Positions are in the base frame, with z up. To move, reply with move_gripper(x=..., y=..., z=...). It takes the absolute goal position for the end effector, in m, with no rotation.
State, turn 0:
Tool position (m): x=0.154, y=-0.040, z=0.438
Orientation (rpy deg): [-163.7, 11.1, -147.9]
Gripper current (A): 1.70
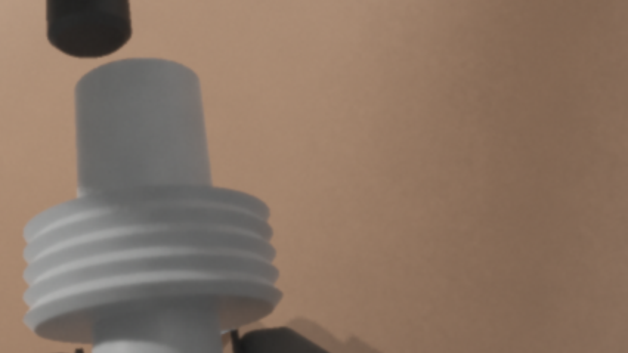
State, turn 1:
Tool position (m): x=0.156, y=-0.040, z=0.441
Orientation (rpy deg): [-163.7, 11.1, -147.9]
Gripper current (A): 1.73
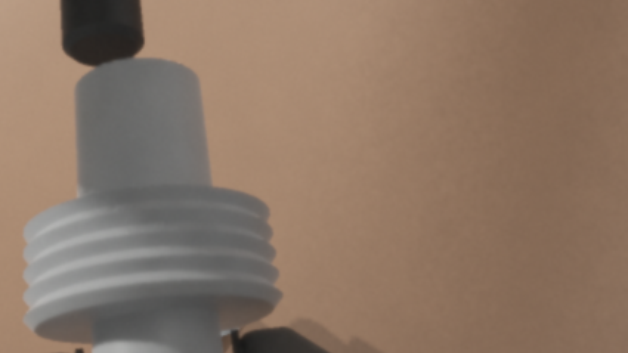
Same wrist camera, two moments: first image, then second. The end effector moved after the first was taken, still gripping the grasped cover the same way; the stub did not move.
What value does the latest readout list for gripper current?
1.73 A
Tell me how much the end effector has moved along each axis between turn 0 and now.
x=0.002, y=0.000, z=0.003
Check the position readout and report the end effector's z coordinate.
0.441
